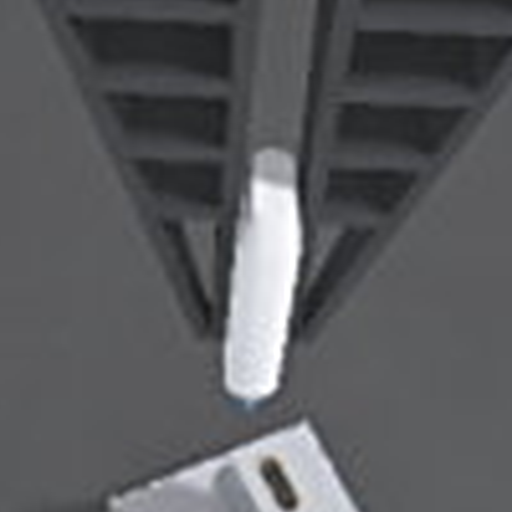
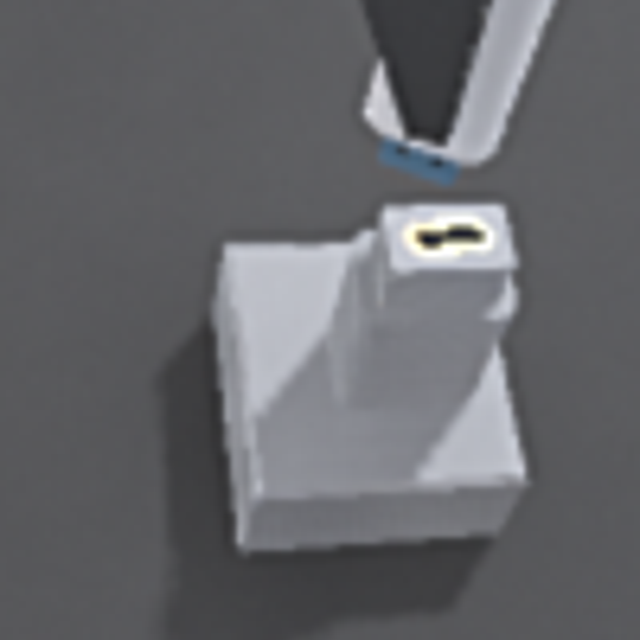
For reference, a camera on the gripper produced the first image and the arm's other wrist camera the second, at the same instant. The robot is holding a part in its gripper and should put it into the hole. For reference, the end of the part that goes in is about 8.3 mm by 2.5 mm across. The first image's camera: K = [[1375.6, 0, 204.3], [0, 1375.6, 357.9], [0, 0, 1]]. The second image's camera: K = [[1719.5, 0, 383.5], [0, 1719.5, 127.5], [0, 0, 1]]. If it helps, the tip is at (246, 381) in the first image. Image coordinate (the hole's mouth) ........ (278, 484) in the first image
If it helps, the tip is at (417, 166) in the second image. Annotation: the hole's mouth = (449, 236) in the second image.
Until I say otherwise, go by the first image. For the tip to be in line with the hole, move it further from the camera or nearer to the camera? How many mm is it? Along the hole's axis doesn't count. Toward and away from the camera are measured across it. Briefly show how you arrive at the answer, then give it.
The first image: tip at (246, 381), hole at (278, 484)
The second image: tip at (417, 166), hole at (449, 236)
Let g be the gap along the axis, d the offset away from the first image's camera, and s the offset to the right in the first image
s ≈ -6.5 mm
In the first image it looks 12.0 mm out along the axis: 0.45 g + 0.89 d + 0.03 s = 12.0
In the second image it looks 5.5 mm out along the axis: 0.58 g + 0.1 d + 0.81 s = 5.5
Solving: g = 17.7 mm, d = 4.7 mm
Answer: Nearer, 4.7 mm
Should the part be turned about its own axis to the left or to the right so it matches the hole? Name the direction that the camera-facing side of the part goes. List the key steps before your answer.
Across its tip, its midline runs from (236, 380) to (255, 381)
Matched to the hole, that would run from (237, 384) to (254, 377)
So it's rolled about 26° to the left
Answer: Right
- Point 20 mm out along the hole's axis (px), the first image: (292, 413)
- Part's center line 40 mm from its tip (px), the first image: (273, 185)
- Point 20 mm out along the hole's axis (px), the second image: (489, 131)
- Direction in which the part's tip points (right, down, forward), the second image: [-0.18, 0.59, 0.79]
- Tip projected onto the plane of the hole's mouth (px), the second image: (386, 258)
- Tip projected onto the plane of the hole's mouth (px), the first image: (237, 445)
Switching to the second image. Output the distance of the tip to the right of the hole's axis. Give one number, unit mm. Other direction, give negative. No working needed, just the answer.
-5.7
